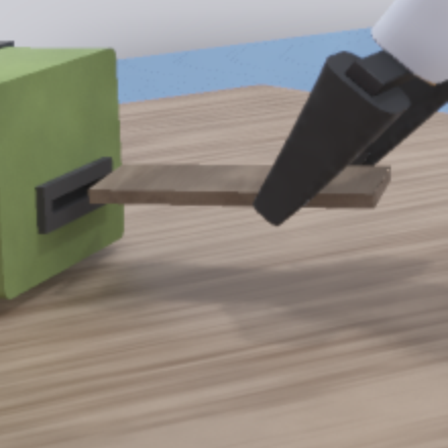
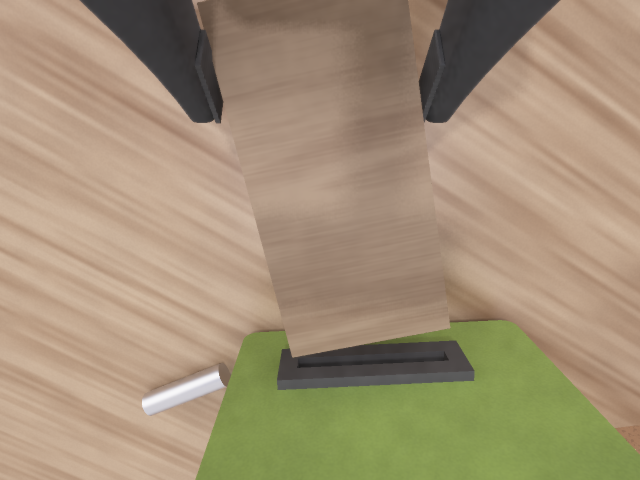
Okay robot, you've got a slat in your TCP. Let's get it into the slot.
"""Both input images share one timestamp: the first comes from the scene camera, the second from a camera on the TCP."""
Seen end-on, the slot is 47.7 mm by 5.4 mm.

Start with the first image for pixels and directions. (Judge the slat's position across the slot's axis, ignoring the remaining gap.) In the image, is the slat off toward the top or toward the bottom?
Top
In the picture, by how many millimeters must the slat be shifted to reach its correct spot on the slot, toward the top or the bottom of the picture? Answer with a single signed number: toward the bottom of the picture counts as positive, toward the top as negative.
+4.6 mm
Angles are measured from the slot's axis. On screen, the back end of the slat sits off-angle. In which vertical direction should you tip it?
Down
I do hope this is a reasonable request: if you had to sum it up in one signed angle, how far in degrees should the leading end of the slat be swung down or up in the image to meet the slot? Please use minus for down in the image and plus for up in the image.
+2°
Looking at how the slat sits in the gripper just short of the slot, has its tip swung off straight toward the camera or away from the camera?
Its tip has swung 9° toward the camera.
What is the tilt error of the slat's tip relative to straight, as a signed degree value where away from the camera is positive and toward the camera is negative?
-9°
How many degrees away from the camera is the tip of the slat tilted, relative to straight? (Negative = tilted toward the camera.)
-9°
